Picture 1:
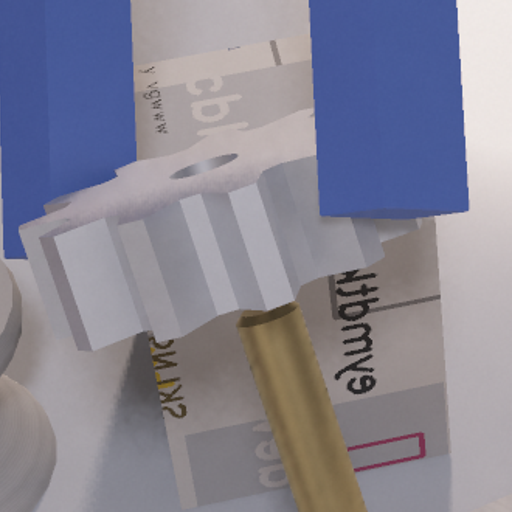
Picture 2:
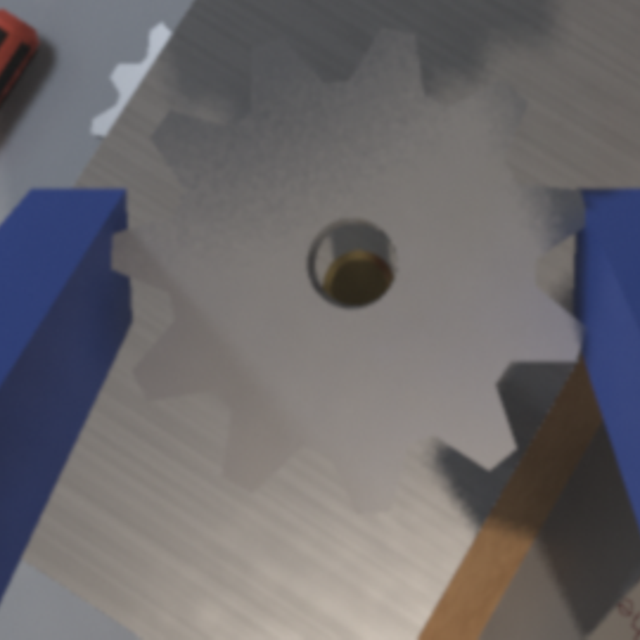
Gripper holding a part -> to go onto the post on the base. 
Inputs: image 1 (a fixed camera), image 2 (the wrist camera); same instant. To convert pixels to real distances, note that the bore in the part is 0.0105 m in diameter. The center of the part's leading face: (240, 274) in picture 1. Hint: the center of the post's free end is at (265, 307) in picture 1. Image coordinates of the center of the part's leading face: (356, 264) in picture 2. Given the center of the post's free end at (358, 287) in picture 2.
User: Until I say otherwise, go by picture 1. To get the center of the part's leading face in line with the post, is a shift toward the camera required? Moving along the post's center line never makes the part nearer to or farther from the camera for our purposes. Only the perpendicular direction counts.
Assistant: No
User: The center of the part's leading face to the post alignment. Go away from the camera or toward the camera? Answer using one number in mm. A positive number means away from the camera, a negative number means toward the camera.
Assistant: 2.2
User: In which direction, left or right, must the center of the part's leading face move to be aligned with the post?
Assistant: Right
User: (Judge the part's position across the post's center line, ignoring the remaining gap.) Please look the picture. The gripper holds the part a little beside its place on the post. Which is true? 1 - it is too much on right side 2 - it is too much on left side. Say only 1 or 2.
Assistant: 2
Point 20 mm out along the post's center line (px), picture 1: (222, 179)
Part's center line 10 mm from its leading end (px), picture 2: (353, 263)
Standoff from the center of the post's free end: 6.2 mm
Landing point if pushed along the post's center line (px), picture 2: (357, 264)
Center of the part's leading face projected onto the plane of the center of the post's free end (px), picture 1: (253, 314)
